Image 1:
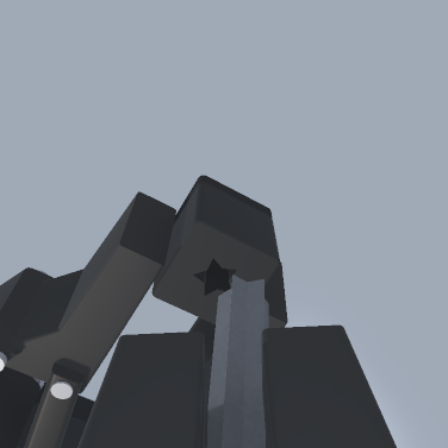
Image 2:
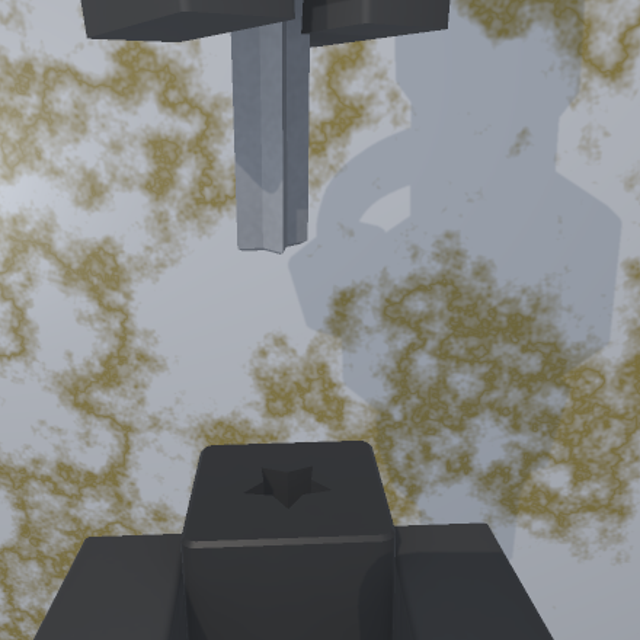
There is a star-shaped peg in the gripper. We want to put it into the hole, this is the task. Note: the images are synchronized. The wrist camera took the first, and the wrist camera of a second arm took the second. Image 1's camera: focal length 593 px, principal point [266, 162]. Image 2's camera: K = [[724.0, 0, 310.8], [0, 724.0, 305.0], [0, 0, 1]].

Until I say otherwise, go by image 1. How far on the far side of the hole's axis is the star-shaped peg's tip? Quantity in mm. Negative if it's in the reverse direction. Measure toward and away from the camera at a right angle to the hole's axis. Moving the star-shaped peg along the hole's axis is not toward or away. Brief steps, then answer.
Image 1: tip at [244, 291], hole at [216, 278]
Image 2: tip at [269, 244], hole at [287, 484]
Let g be the gap along the axis, d the offset away from image 1's camera, and s the offset to the right in image 1
s ≈ 4.9 mm
In image 1 it looks 2.0 mm out along the axis: 0.52 g + 0.85 d - 0.03 s = 2.0
In image 2 it looks 25.0 mm out along the axis: 0.87 g - 0.42 d + 0.25 s = 25.0
Solving: g = 22.0 mm, d = -11.0 mm
So: -11.0
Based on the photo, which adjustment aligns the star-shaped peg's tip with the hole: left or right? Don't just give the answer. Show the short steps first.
Tip at [244, 291], hole at [216, 278]
Gap along the axis ≈ 22.0 mm
Pushed straight in, it lands at [240, 227]
Its miss has a component of 25.7 px right
Scale that way ≈ 5.21 px/mm
Offset = 25.7 / 5.21 = 4.9 mm
So: Left
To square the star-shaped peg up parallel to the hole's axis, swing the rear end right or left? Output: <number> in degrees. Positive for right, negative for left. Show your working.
Tip at [244, 291]
20 mm back along its center line: [241, 398]
If it were straight, that would be at [250, 381]
The difference has a component of 9.7 px left
At about 8.04 px/mm, that's 9.7 / 8.04 = 1.2 mm
Its rear end leans asin(1.2 / 20) = 3° that way, so its tip points right
So: 3
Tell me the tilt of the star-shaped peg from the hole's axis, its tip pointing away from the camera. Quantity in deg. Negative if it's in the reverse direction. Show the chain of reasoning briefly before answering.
If it were straight, the star-shaped peg would be seen about 33° from end-on
It's seen about 41° from end-on
Its rear end leans 41 - 33 = 8° farther from the camera, so its tip points closer to the camera
So: -8
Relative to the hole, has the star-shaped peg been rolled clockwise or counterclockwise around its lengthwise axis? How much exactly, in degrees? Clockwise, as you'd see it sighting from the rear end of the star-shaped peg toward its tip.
Counterclockwise, 21°
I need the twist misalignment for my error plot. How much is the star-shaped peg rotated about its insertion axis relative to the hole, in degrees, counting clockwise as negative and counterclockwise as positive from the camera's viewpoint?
21°
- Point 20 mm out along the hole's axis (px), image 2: [282, 288]
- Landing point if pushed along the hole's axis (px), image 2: [274, 433]
